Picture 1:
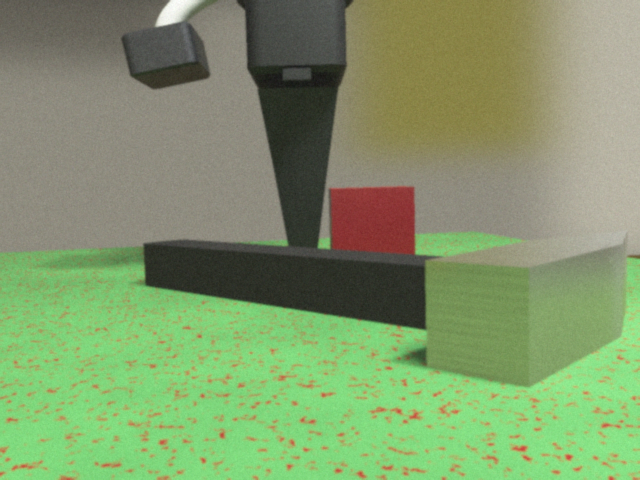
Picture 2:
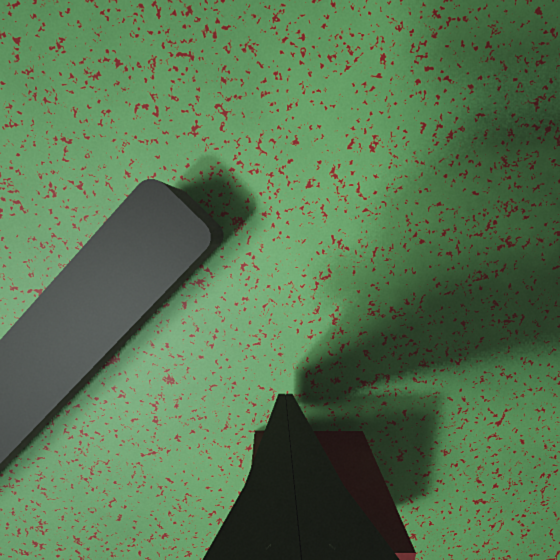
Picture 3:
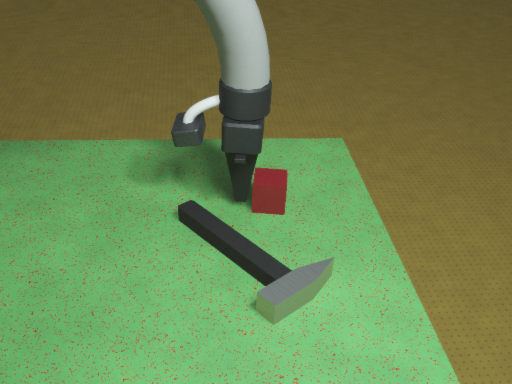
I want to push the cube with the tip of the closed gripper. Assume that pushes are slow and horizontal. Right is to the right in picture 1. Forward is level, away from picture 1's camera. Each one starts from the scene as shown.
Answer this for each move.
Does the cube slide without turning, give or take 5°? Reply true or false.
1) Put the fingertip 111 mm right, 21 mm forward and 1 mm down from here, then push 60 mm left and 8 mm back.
true
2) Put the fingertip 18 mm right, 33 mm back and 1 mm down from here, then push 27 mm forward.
false
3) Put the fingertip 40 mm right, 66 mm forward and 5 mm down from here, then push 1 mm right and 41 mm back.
true
